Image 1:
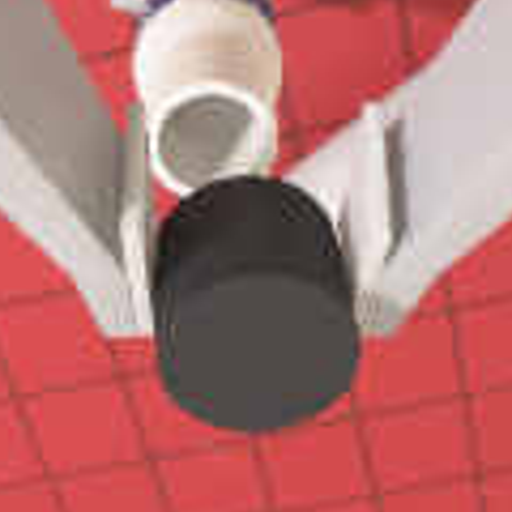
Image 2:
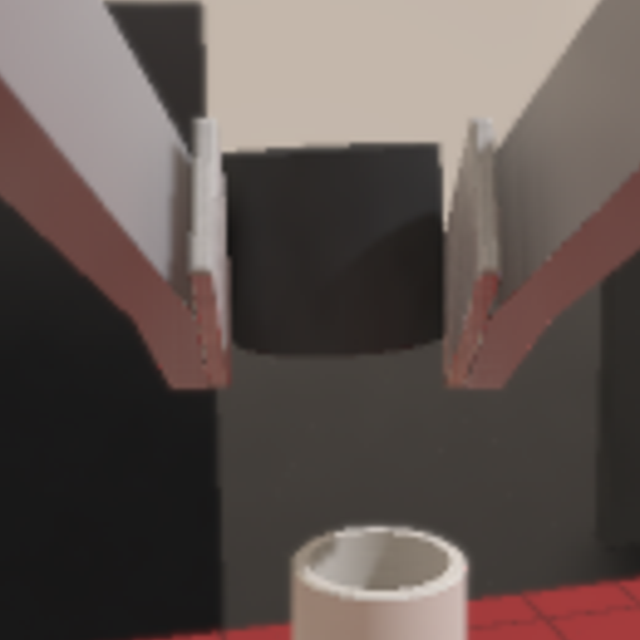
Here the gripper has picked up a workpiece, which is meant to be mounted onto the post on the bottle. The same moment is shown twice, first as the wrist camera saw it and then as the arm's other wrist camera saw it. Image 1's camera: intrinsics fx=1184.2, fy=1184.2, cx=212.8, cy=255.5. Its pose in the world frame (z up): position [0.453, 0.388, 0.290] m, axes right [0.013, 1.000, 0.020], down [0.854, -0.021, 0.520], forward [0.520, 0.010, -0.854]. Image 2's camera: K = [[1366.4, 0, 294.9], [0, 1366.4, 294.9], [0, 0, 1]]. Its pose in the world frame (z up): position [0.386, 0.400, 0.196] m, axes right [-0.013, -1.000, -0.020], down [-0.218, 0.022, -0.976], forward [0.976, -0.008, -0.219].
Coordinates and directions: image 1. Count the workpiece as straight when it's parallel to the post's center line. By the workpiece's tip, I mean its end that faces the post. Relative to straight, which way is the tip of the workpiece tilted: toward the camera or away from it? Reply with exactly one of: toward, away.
toward

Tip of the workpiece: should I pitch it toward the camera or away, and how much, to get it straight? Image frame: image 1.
Away, 4.8°
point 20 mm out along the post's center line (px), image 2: (377, 388)
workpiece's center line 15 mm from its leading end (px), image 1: (255, 325)
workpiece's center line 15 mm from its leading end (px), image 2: (333, 202)

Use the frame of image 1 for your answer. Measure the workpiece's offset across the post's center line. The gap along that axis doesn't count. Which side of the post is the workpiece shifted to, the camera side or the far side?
The far side, 3.5 mm.

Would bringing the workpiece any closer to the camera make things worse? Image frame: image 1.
No
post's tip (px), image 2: (378, 559)
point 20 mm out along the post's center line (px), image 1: (214, 211)
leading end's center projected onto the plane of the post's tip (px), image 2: (342, 548)

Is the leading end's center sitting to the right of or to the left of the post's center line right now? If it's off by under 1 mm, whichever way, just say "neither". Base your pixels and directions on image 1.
right

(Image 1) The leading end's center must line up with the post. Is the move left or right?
left
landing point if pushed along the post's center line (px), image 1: (238, 164)
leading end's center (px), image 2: (339, 337)
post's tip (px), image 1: (211, 144)
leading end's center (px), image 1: (245, 251)

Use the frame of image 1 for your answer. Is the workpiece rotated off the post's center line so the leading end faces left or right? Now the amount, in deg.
1.5 deg left
